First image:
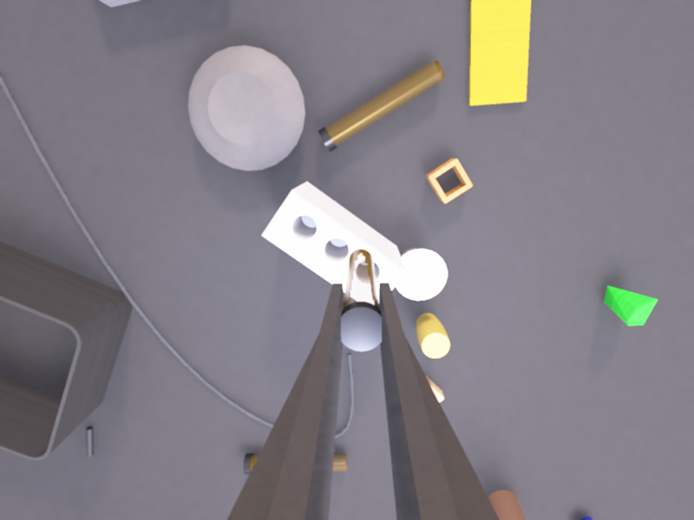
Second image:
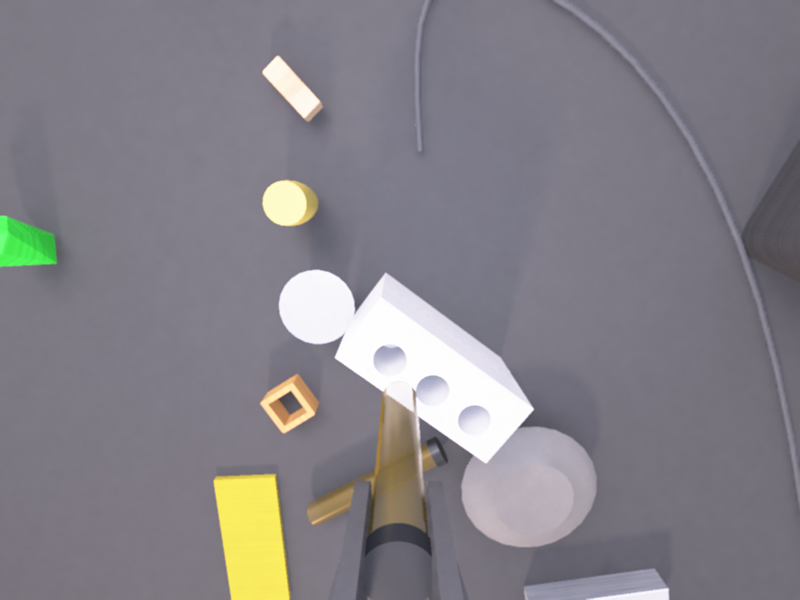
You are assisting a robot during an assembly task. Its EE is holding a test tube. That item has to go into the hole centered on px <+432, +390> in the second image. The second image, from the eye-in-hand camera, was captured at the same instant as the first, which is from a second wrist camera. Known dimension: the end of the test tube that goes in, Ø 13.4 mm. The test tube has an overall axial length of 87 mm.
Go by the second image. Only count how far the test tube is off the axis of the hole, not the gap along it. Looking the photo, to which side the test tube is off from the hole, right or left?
Left
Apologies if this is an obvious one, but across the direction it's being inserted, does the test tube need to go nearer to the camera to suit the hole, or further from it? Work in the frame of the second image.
further
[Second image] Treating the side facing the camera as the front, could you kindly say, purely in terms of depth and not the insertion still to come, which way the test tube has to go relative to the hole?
Toward the back
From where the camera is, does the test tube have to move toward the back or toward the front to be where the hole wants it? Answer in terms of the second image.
back
